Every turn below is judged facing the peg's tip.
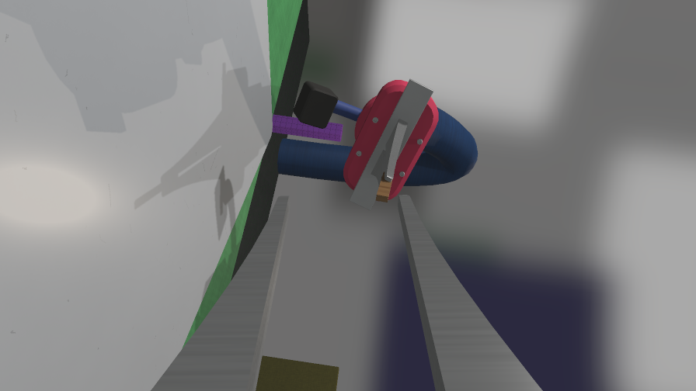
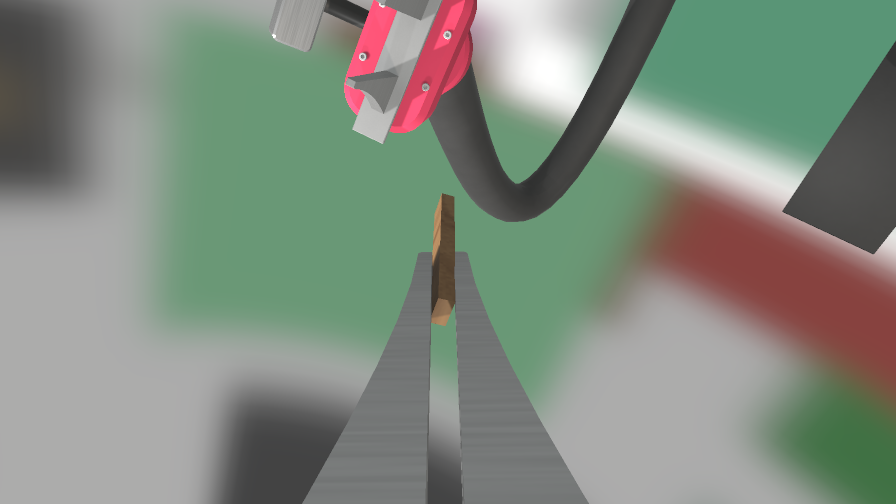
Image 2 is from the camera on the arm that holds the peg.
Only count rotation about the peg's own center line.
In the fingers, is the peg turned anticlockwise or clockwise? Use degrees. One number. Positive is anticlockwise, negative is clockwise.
+17

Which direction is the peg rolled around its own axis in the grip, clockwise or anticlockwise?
Anticlockwise

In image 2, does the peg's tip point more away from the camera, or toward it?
Away

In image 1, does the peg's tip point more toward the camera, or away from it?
Toward
